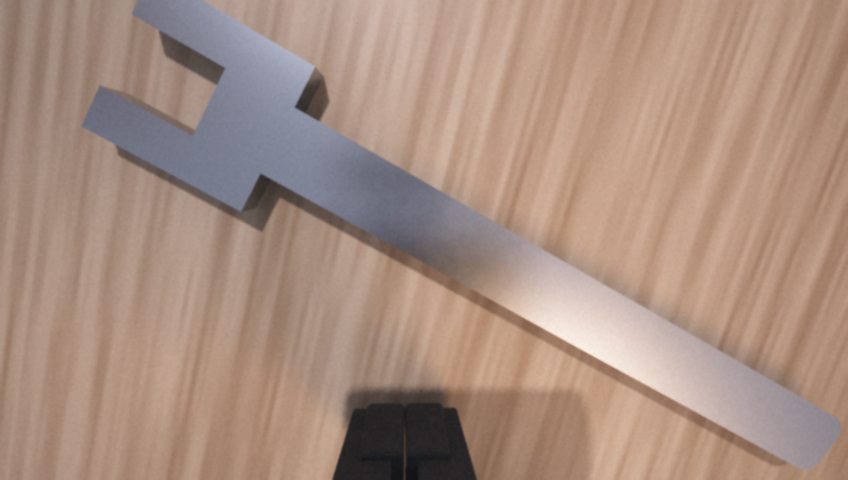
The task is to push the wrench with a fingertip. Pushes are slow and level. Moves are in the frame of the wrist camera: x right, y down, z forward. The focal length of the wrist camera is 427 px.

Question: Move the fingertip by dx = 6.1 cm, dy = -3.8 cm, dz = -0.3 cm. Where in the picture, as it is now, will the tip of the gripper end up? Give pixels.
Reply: (667, 272)

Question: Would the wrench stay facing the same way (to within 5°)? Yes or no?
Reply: No
